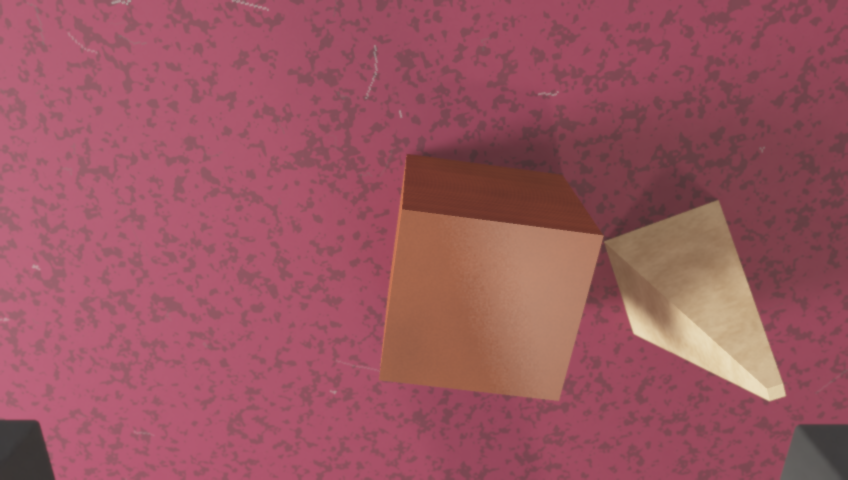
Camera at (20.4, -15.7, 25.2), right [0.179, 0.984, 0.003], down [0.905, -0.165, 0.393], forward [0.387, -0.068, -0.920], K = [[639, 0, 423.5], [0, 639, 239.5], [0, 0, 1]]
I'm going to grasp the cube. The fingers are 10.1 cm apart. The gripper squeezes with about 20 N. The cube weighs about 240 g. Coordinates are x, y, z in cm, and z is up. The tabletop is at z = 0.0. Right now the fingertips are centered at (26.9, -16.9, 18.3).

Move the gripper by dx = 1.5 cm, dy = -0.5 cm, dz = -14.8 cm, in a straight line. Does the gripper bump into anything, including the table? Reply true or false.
true
